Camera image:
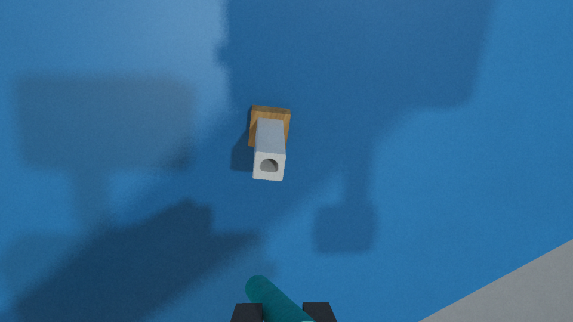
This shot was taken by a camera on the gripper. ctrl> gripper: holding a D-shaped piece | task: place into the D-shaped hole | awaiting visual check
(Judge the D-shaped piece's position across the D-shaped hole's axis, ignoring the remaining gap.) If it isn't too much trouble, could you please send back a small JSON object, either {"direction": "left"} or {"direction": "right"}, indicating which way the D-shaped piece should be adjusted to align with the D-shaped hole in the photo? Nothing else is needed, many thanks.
{"direction": "right"}
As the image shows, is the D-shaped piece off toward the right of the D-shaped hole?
No
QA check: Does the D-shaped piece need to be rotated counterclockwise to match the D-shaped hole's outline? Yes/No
No
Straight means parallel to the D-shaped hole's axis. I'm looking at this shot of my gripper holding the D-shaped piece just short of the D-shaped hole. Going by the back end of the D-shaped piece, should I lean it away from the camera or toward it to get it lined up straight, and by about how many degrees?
Away from the camera, 33°
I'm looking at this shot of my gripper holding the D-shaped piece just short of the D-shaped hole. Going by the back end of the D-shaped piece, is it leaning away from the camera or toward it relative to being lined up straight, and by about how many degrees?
Toward the camera, 33°
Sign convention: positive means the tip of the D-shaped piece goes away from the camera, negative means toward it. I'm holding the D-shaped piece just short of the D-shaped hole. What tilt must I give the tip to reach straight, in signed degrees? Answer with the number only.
-33
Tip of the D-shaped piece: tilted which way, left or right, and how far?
10° to the left
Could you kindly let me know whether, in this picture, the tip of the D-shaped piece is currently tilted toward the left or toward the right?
The tip is tilted toward the left.
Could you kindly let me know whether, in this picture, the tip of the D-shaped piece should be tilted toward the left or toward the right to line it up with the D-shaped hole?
The tip should be tilted toward the right.
